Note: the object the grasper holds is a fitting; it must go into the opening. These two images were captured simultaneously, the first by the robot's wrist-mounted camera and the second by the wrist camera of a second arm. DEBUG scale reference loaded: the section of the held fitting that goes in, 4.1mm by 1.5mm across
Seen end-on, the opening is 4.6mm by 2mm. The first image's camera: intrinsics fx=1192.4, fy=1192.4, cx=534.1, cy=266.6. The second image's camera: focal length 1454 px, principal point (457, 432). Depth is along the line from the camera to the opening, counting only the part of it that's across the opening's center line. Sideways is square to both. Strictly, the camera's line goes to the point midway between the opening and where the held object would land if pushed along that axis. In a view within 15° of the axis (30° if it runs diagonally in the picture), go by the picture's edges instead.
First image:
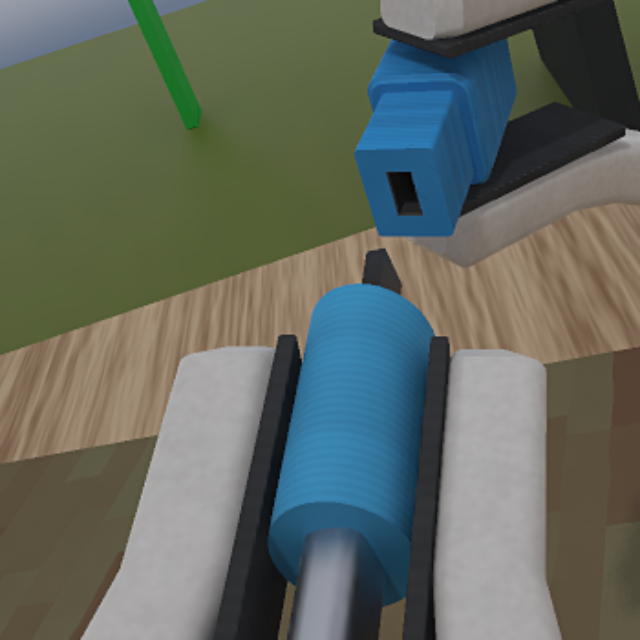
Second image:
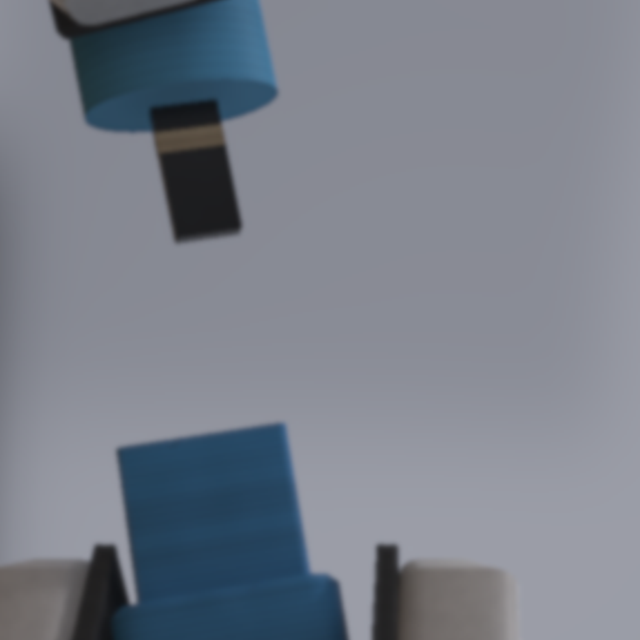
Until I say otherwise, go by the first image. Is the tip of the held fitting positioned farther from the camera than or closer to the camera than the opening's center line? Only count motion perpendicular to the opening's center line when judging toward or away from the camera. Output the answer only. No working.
Closer
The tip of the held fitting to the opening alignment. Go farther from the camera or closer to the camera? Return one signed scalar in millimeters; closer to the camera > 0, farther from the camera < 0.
-3.0
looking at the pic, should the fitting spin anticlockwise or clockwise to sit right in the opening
clockwise
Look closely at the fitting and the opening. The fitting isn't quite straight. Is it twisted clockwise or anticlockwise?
anticlockwise
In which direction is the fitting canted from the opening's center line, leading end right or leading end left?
Left
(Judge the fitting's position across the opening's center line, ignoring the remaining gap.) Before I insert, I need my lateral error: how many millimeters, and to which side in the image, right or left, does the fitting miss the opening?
0.8 mm, right
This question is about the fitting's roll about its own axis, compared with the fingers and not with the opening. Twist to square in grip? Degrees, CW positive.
+15°
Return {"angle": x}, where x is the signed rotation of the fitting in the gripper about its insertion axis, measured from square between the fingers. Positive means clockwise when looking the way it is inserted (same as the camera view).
{"angle": -15}
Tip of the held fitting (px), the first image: (384, 267)
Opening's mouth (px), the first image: (404, 194)
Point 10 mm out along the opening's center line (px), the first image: (374, 267)
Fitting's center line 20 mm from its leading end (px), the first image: (357, 467)
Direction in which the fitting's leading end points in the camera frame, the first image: [0.00, -0.67, 0.74]
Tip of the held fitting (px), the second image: (208, 236)
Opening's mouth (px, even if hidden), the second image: (204, 449)
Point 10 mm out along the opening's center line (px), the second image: (180, 293)
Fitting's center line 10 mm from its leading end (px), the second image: (177, 77)
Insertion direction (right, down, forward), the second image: [0.19, 0.96, -0.23]
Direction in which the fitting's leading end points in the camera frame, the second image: [0.21, 0.98, -0.06]
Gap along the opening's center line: 12.6 mm
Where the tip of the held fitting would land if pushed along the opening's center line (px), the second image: (240, 434)
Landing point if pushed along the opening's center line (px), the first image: (422, 173)
